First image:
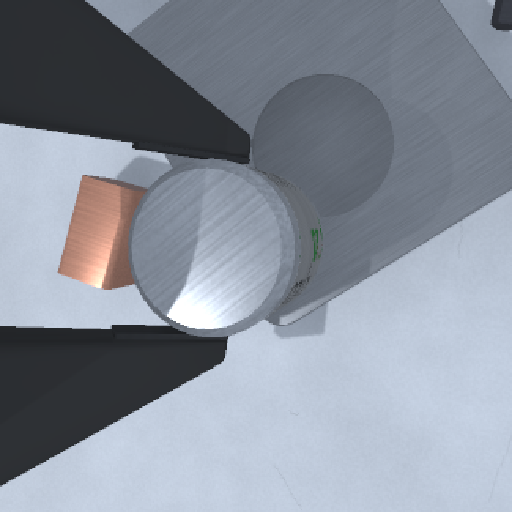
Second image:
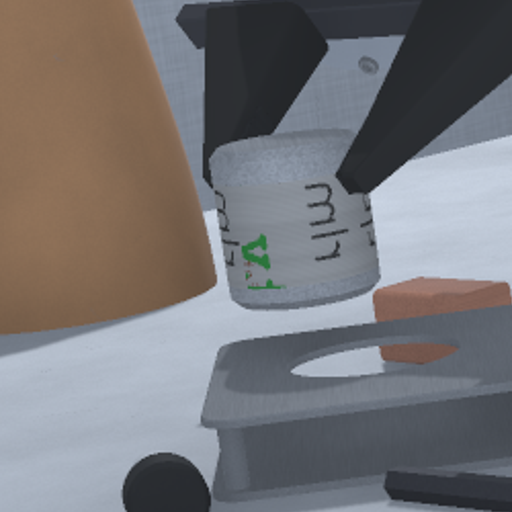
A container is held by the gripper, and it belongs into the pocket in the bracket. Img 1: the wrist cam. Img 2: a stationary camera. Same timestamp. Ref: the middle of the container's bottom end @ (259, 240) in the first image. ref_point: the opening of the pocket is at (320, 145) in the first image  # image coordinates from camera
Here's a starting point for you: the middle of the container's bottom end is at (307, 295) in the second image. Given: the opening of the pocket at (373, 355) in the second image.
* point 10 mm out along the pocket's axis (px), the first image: (313, 140)
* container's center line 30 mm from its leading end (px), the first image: (213, 246)
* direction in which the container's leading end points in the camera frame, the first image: [0.24, 0.02, 0.97]
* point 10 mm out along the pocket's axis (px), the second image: (367, 310)
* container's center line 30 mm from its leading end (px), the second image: (287, 162)
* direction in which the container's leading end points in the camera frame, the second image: [0.12, 0.95, 0.30]
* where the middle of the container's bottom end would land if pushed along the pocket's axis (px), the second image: (314, 341)
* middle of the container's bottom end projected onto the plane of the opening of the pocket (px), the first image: (270, 239)
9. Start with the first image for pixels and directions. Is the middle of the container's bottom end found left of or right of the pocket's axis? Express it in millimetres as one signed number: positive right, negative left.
-13.7
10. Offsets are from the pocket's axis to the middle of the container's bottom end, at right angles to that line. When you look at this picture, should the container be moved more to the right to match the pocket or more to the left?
right
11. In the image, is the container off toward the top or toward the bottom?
Bottom
